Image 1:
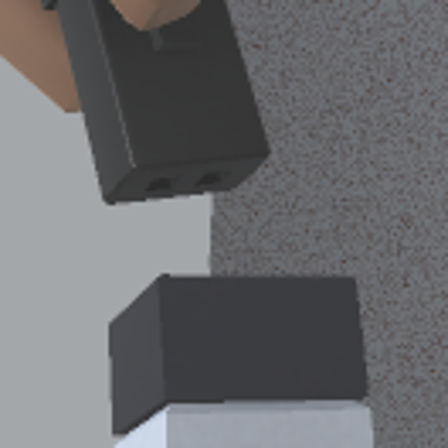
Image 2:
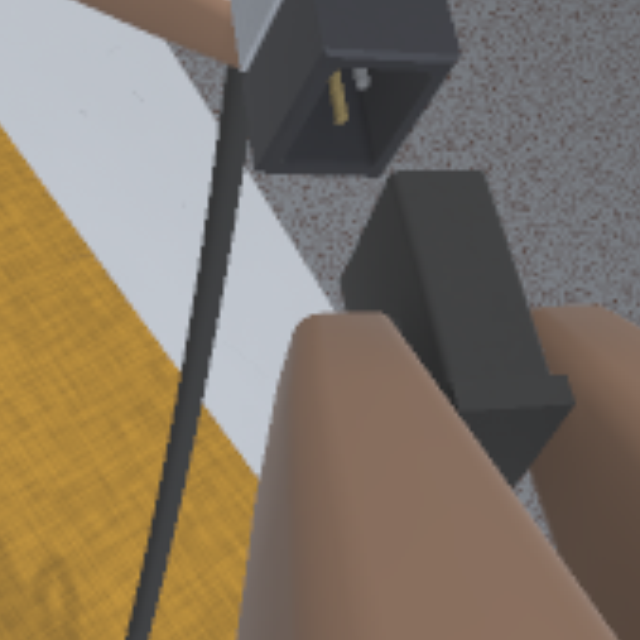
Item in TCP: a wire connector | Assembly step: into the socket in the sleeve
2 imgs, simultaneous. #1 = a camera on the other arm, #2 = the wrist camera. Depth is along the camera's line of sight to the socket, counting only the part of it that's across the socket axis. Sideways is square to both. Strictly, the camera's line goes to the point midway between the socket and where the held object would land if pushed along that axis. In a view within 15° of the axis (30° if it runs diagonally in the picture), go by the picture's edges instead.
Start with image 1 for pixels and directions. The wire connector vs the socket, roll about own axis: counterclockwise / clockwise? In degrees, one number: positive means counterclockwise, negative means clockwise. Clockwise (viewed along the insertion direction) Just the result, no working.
2
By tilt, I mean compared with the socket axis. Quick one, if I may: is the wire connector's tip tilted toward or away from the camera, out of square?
Away
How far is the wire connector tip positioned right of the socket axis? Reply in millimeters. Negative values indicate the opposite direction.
-2
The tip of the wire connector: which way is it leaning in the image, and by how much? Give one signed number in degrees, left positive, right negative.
-8°
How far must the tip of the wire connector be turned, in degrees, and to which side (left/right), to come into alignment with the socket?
8 degrees, left
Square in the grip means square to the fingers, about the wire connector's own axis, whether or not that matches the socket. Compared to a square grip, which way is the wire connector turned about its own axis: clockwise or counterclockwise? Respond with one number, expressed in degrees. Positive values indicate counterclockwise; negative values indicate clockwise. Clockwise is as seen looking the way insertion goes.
0
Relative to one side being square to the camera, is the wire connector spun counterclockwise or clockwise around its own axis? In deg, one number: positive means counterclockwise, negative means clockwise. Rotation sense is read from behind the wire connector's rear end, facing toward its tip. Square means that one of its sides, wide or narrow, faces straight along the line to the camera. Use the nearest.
29
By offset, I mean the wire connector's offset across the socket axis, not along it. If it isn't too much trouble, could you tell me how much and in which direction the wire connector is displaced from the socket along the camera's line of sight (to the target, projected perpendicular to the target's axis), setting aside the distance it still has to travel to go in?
1 mm away from the camera
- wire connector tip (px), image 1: (188, 181)
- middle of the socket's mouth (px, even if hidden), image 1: (230, 298)
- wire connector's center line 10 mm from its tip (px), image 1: (155, 57)
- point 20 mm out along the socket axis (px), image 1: (201, 39)
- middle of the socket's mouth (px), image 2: (355, 121)
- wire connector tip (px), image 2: (410, 226)
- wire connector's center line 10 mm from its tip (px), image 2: (444, 352)
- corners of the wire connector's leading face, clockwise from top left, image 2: (389, 167), (487, 167), (427, 280), (335, 281)
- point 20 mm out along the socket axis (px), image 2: (399, 387)
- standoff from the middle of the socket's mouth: 9 mm
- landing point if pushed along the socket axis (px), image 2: (387, 108)
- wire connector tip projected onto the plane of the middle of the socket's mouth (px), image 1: (199, 306)
